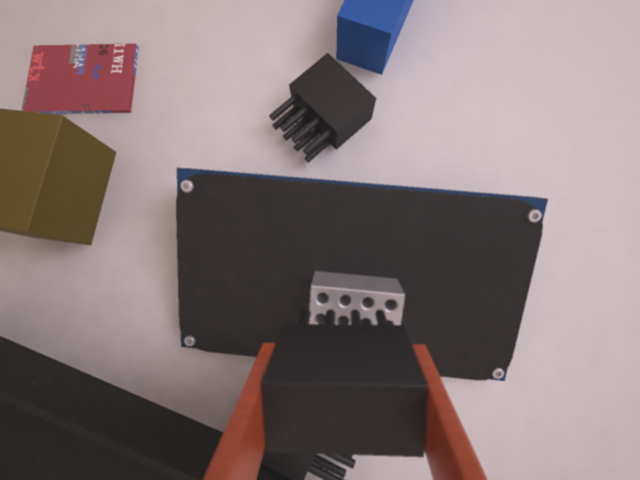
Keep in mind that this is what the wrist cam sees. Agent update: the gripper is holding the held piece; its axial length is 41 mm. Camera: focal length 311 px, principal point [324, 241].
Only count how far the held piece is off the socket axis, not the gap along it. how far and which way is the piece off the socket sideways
4.4 mm left
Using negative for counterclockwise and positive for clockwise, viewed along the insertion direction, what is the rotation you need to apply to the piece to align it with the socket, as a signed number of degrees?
+6°
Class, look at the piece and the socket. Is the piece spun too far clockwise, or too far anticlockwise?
anticlockwise
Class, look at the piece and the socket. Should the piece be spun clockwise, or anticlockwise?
clockwise
